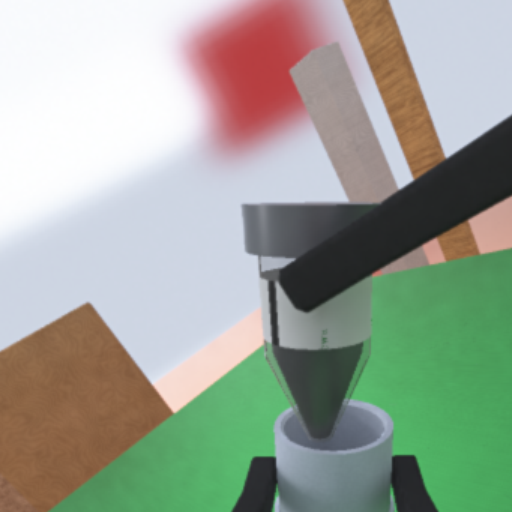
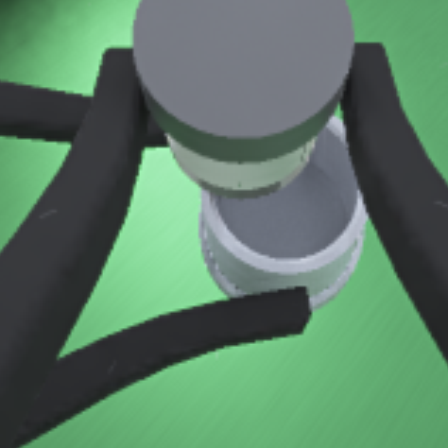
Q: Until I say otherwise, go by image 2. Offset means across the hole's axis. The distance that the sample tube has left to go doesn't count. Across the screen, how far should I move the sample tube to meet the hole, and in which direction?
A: 9.1 mm to the right
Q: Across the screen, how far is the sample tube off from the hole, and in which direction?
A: 9.1 mm to the left
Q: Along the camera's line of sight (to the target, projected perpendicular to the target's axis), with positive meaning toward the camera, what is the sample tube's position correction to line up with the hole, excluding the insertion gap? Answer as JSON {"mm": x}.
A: {"mm": 1.9}
